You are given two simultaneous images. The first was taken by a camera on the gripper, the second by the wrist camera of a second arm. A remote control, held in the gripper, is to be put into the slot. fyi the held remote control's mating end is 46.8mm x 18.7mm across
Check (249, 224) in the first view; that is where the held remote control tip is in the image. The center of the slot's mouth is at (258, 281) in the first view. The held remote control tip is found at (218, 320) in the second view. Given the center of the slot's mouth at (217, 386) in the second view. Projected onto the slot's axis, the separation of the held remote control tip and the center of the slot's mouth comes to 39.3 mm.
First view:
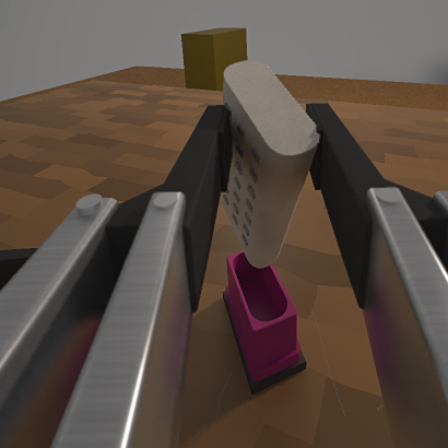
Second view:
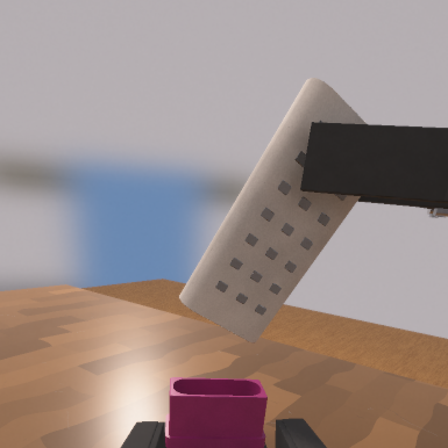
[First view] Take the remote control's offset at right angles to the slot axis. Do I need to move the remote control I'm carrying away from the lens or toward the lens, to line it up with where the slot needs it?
I need to move it toward the lens.

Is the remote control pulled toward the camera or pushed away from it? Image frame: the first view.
pushed

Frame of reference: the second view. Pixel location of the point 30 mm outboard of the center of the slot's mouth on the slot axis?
(221, 335)

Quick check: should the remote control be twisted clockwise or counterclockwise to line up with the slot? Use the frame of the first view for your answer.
clockwise

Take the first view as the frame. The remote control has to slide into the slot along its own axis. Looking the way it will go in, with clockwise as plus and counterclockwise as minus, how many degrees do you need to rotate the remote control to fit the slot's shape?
+8°

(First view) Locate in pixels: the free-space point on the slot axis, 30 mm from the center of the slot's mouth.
(256, 239)

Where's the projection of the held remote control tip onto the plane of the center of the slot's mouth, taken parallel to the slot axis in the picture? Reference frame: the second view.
(213, 389)

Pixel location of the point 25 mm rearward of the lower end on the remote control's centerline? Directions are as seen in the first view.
(252, 203)

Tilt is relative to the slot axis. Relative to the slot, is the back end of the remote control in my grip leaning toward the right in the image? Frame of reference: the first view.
Yes

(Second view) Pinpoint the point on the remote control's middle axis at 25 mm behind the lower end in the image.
(246, 278)

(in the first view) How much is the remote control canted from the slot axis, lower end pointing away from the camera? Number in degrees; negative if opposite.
+28

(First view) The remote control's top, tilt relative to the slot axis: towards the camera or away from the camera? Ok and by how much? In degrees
28 degrees towards

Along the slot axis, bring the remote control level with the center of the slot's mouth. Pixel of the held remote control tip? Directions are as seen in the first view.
(252, 279)

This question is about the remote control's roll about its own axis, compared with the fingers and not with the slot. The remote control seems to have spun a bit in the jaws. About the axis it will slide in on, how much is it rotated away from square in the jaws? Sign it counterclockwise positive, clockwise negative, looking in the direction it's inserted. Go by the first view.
27°

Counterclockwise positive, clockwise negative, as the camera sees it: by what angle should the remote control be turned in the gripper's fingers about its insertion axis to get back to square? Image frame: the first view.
-27°
